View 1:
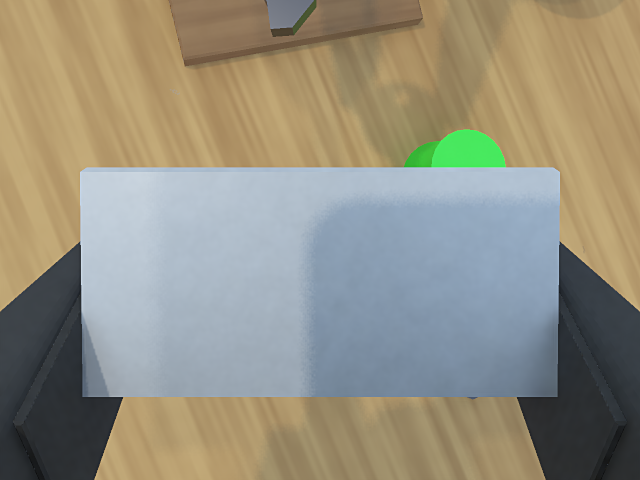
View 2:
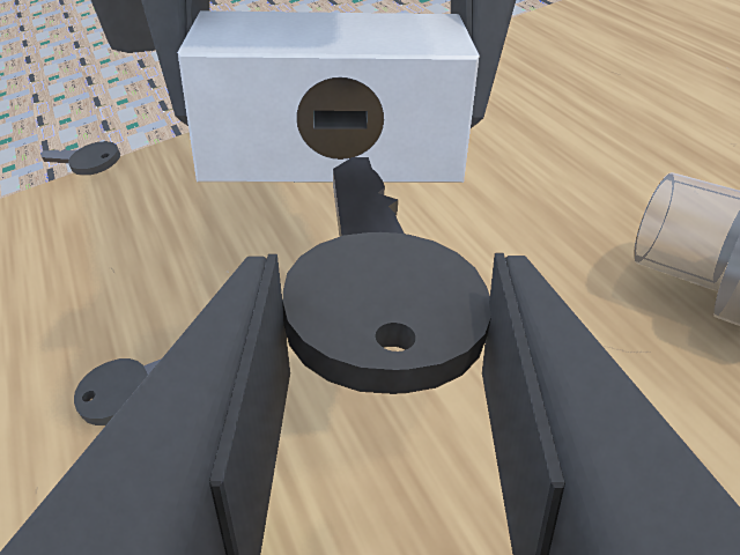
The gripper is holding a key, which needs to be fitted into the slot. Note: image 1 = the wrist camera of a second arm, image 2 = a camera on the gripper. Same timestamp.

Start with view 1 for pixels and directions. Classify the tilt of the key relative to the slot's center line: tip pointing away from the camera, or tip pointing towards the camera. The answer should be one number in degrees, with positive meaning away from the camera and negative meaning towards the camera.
-3
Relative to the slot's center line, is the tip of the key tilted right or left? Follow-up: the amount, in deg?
right, 4°
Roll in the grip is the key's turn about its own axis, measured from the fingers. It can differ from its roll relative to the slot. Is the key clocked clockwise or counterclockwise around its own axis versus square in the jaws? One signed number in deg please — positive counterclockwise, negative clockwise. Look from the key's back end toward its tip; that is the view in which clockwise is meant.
-4
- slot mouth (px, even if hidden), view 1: [306, 175]
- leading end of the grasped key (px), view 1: [282, 32]
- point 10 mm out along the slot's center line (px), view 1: [306, 85]
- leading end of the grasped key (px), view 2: [359, 164]
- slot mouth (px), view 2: [340, 119]
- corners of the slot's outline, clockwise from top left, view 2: [313, 110], [367, 110], [367, 128], [313, 128]
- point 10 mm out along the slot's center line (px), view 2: [340, 148]
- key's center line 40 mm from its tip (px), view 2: [399, 378]
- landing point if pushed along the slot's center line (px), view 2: [356, 118]
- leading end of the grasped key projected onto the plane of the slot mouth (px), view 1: [282, 175]
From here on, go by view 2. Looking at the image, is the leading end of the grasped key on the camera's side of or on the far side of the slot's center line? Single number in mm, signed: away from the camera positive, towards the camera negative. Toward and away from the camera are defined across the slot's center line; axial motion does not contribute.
-0.2
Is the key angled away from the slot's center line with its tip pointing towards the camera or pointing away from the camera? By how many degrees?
towards, 3°
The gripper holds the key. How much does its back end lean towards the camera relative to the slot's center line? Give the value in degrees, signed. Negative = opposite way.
-3
